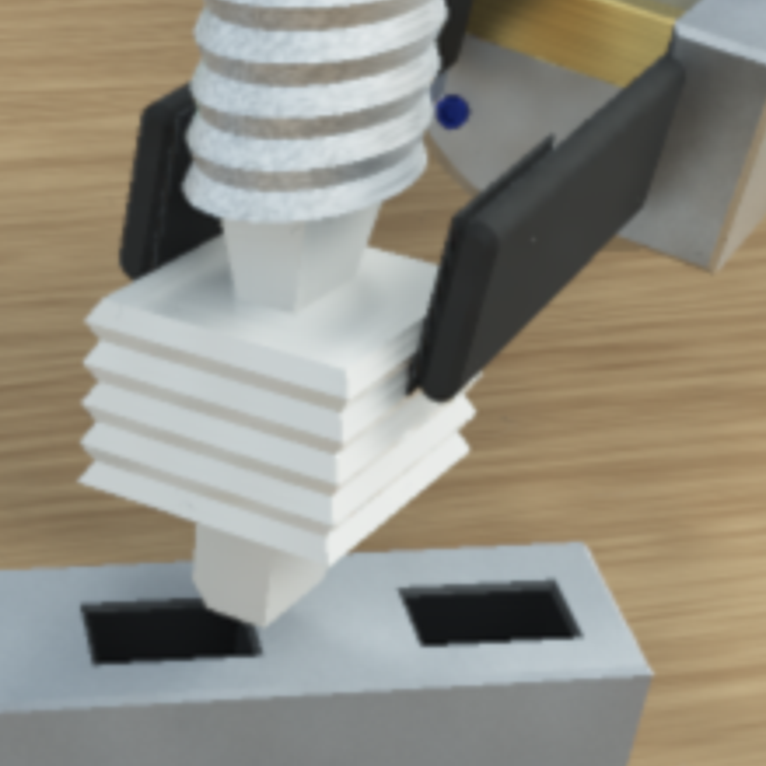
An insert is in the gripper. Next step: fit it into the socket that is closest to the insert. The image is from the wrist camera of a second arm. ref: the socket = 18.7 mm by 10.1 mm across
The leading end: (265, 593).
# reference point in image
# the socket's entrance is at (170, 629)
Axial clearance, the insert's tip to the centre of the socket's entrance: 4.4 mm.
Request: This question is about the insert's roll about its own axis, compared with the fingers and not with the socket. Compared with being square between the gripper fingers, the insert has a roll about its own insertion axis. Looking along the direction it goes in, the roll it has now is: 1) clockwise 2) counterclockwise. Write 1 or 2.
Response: 1
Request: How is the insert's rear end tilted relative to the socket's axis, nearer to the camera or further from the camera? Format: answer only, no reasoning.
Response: further
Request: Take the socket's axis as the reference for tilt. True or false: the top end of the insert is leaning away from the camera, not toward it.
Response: True
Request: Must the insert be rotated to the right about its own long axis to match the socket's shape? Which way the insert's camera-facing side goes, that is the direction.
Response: no
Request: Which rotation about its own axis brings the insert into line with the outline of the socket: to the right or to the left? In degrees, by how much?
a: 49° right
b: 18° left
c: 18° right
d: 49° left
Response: d
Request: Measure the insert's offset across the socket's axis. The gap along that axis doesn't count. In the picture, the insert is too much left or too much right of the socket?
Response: Too much right
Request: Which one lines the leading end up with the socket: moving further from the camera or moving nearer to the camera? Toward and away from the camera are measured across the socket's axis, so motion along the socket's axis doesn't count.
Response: nearer
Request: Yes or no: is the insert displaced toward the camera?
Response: No
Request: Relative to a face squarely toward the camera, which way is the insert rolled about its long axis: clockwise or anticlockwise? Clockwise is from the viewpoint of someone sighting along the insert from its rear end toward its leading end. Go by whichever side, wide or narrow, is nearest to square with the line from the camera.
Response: clockwise
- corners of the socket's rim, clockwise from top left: (87, 607), (240, 599), (256, 652), (98, 661)
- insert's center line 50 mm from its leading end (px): (307, 177)
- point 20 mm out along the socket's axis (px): (182, 489)
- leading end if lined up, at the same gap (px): (173, 600)
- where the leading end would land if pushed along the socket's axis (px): (262, 622)
